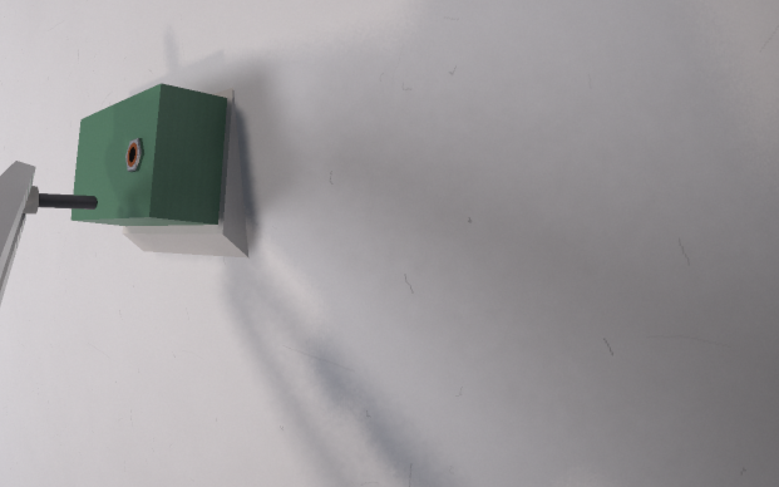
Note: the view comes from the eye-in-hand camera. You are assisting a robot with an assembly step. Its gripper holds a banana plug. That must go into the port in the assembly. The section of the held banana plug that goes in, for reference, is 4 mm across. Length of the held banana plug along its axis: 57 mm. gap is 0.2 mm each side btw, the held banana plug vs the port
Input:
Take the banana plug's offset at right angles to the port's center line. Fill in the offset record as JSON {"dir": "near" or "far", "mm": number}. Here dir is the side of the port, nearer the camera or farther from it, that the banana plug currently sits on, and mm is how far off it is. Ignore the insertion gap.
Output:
{"dir": "far", "mm": 9}

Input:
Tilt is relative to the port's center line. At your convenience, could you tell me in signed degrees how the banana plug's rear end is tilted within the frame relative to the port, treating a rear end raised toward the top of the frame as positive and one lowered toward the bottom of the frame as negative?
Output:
-4°

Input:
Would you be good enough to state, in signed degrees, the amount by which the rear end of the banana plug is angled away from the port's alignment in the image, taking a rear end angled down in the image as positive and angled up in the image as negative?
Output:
+4°

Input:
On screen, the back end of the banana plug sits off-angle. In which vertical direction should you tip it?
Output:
Up

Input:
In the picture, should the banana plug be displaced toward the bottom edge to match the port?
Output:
No

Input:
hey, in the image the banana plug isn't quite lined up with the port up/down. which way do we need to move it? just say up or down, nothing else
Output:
up
